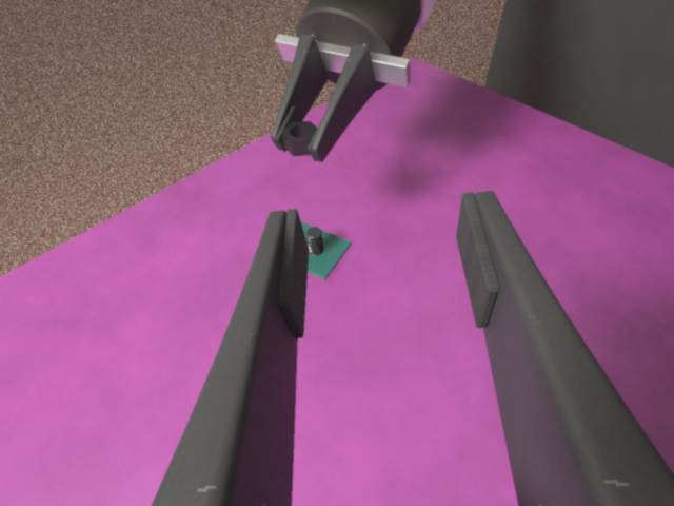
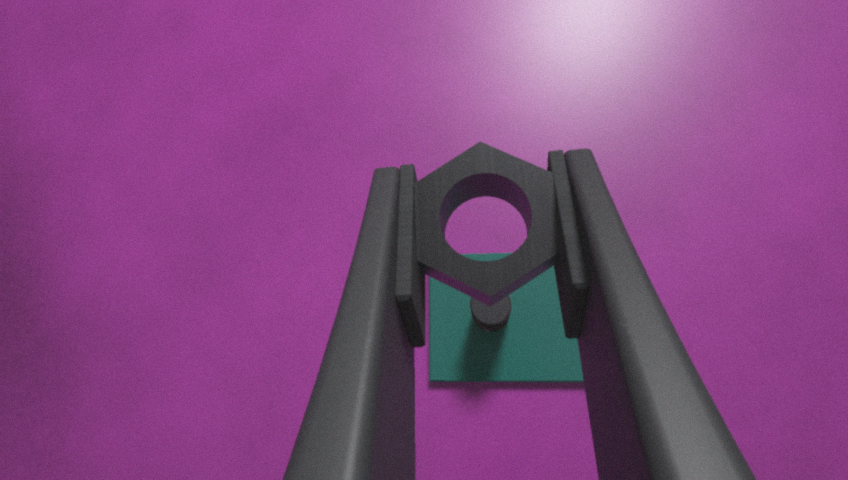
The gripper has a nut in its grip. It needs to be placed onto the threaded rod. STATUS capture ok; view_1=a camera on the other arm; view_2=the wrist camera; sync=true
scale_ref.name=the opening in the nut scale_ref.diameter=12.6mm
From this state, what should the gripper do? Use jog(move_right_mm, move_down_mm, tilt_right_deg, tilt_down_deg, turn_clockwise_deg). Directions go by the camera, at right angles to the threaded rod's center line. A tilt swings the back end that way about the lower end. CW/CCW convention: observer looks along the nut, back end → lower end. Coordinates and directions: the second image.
jog(0.1, -0.1, -1, 0, 0)
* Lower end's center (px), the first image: (302, 146)
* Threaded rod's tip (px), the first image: (314, 232)
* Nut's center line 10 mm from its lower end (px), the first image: (300, 131)
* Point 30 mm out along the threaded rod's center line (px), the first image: (310, 202)
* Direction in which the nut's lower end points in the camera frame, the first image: [0.06, 0.62, 0.78]
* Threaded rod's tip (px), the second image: (490, 304)
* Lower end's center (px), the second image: (485, 235)
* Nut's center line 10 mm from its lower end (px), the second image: (485, 216)
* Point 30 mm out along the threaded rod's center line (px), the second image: (489, 286)
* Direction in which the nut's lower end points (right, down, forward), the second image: [0.12, 0.24, 0.96]
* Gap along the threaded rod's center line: 76.1 mm
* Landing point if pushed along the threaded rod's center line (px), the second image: (490, 304)
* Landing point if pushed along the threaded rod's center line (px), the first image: (314, 231)
